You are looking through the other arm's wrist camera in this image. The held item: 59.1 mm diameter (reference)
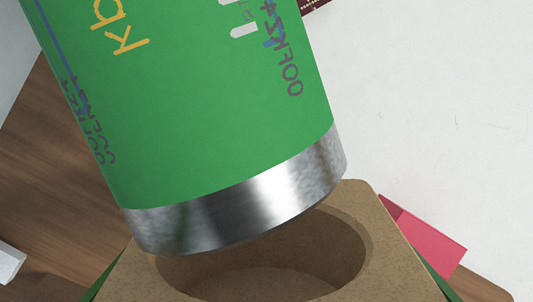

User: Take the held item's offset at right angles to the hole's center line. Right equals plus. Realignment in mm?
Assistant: 4.6 mm
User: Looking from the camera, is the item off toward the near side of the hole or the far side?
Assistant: Near side
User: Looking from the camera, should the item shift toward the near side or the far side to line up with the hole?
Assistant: Far side
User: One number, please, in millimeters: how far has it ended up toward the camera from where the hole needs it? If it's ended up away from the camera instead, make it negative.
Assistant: +9.8 mm
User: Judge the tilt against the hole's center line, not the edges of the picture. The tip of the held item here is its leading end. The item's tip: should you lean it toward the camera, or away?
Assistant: away
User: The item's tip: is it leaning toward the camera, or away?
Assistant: toward
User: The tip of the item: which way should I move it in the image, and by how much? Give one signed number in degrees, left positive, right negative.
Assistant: 19°
